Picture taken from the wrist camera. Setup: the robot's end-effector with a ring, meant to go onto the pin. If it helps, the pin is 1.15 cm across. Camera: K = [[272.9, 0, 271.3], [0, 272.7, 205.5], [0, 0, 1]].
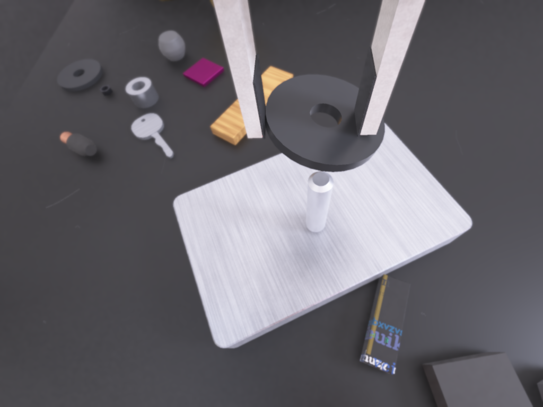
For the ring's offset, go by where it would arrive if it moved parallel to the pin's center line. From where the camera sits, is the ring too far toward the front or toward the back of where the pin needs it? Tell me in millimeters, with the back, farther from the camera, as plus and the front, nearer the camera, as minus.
+12.4 mm

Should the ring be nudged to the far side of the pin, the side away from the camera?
No

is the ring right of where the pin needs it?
no

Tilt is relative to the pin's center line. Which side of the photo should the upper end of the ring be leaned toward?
The left.

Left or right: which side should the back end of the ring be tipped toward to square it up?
Left
